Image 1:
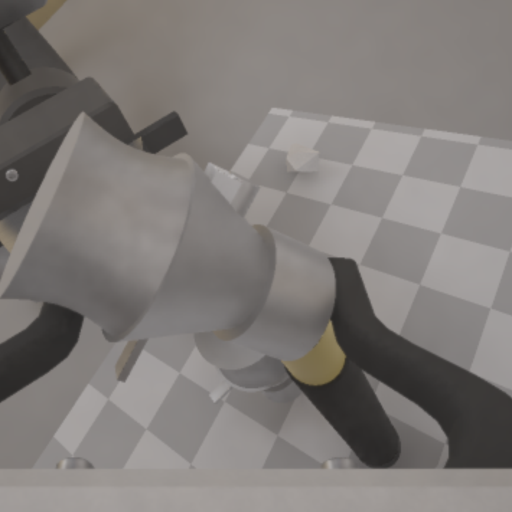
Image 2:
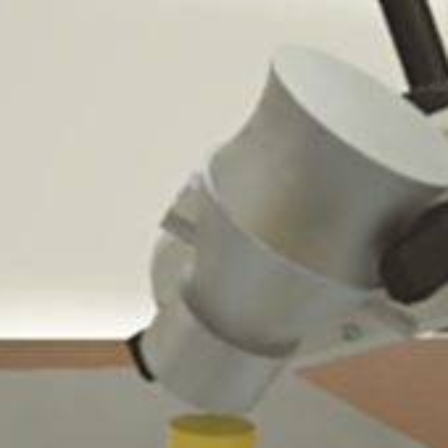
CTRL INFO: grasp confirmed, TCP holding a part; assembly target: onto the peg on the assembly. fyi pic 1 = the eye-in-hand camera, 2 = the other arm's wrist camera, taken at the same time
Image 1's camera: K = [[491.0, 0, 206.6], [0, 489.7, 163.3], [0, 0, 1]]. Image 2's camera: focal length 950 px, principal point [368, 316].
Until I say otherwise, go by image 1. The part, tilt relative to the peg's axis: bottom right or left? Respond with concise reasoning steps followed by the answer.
Bottom at [296, 302]
50 mm back along its center line: [104, 226]
If it were straight, that would be at [215, 174]
The difference has a component of 138.6 px left
At about 4.9 px/mm, that's 138.6 / 4.9 = 28.3 mm
Its top leans asin(28.3 / 50) = 34° that way, so its bottom points right
Answer: right
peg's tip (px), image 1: [292, 322]
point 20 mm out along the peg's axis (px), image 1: [268, 286]
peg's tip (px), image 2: [212, 424]
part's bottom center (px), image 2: [202, 366]
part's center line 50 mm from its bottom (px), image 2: [330, 174]
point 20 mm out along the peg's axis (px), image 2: [220, 327]
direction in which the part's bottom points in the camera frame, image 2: [-0.53, 0.71, 0.46]
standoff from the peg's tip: 11.3 mm
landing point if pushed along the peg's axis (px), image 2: [198, 419]
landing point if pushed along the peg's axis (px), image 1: [309, 322]
